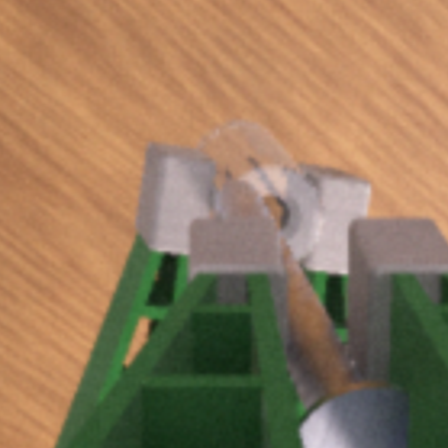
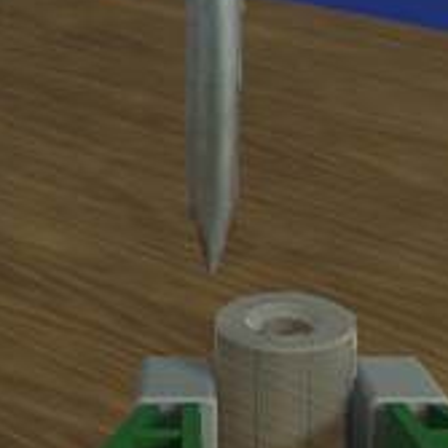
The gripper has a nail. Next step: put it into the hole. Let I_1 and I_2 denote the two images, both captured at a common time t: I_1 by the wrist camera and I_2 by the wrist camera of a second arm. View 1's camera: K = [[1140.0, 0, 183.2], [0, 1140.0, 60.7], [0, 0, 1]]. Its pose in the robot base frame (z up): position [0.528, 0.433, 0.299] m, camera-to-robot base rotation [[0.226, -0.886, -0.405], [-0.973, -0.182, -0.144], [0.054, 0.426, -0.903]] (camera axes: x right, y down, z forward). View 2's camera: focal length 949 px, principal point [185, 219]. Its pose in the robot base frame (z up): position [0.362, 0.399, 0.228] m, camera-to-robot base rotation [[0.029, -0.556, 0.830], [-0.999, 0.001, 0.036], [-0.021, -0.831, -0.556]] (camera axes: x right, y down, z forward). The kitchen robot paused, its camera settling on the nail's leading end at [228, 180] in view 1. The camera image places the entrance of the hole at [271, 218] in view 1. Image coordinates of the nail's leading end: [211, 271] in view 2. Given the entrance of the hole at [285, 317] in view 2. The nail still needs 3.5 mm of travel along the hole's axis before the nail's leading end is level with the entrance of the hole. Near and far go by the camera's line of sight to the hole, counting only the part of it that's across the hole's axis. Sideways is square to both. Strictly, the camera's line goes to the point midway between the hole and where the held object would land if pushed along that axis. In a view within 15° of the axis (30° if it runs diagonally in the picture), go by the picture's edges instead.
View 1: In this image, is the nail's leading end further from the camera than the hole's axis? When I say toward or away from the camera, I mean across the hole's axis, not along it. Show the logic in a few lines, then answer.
View 1: tip at [228, 180], hole at [271, 218]
View 2: tip at [211, 271], hole at [285, 317]
Let g be the gap along the axis, d the offset away from view 1's camera, and s the offset to the right in view 1
s ≈ -2.5 mm
In view 1 it looks -7.6 mm out along the axis: 0.35 g + 0.94 d + 0.02 s = -7.6
In view 2 it looks 5.1 mm out along the axis: 0.92 g - 0.28 d + 0.29 s = 5.1
Solving: g = 3.5 mm, d = -9.3 mm
Answer: No
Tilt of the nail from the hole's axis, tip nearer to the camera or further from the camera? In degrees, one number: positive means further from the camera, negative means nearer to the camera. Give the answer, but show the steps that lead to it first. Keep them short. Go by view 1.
Tip at [228, 180]
50 mm back along its center line: [306, 338]
If it were straight, that would be at [306, 319]
The difference has a component of 17.5 px further from the camera
At about 9.47 px/mm, that's 17.5 / 9.47 = 1.8 mm
Its back end leans asin(1.8 / 50) = 2° that way, so its tip points nearer to the camera
Answer: -2
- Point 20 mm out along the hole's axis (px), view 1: [300, 265]
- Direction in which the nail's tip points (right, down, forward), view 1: [-0.12, -0.21, 0.97]
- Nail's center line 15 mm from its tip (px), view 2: [212, 145]
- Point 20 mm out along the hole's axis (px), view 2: [289, 140]
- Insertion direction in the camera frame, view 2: [0.01, 0.95, 0.31]
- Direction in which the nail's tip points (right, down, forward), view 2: [0.00, 0.94, 0.35]
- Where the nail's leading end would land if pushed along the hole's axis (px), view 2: [211, 299]
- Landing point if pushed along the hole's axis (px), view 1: [224, 174]
